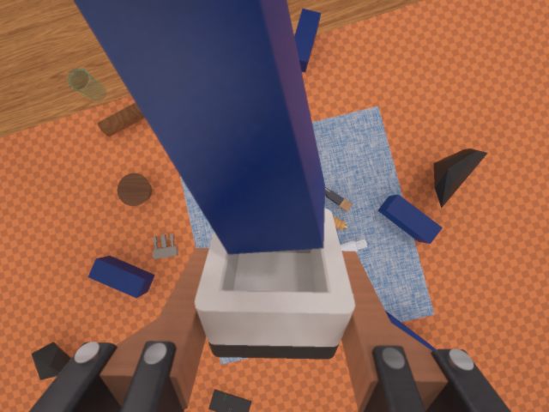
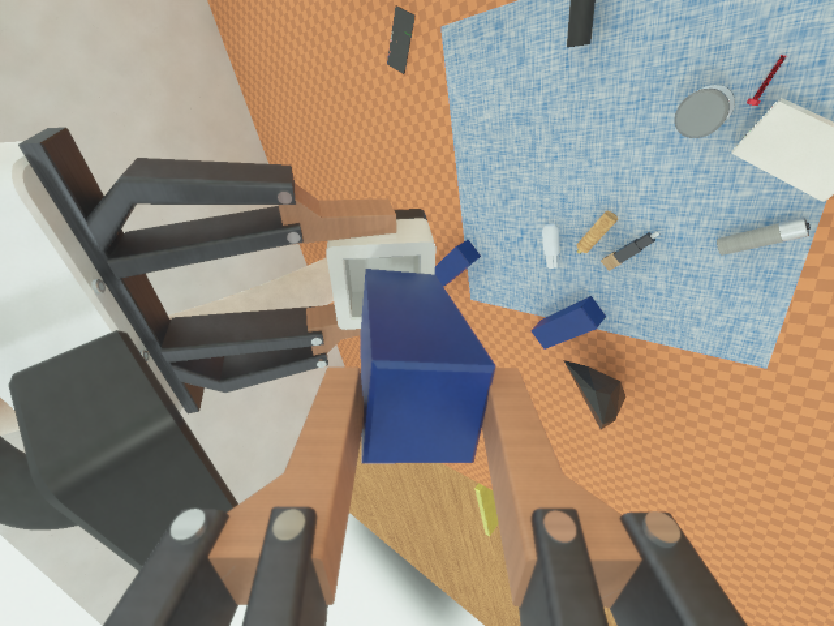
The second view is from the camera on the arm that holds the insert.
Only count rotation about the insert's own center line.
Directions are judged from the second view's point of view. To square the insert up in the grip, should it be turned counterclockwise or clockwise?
counterclockwise
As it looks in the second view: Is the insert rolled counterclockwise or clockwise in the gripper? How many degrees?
clockwise, 7.5°
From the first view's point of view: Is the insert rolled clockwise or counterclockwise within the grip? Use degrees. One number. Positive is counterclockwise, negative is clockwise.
-7.5
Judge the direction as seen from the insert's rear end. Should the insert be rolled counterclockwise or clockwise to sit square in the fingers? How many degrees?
counterclockwise, 7.5°
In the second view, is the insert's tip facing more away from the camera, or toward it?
away
